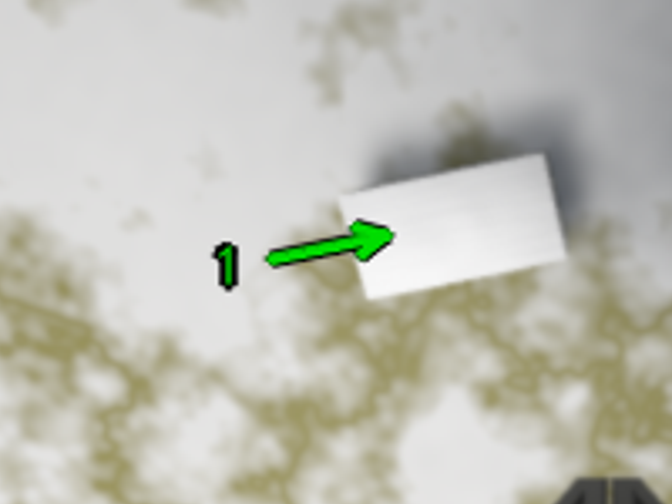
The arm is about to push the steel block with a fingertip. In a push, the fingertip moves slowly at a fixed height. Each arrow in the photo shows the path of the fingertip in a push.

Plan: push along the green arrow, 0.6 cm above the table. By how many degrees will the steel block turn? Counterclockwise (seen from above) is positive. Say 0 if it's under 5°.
0

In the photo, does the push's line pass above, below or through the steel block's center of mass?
Through it

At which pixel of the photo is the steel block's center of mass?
(460, 222)

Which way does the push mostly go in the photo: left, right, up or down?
right

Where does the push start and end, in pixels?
From (272, 258) to (385, 235)
